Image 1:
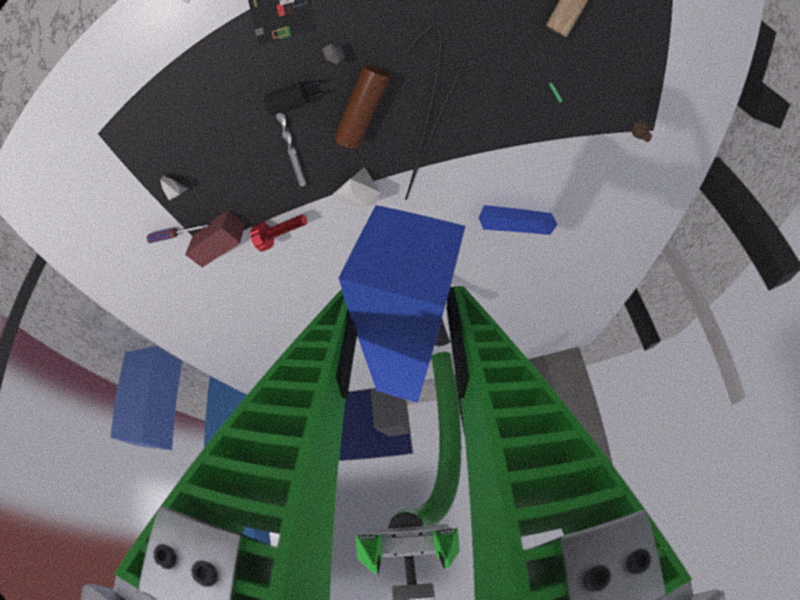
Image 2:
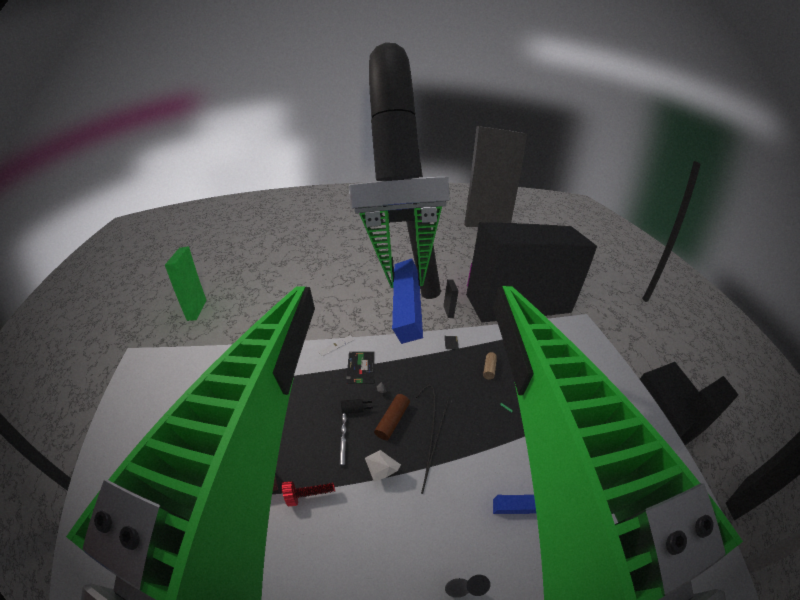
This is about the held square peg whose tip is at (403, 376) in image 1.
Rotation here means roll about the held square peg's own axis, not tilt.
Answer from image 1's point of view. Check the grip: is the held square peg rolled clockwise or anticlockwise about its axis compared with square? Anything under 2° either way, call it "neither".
clockwise
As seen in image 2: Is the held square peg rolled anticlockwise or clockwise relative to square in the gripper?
anticlockwise
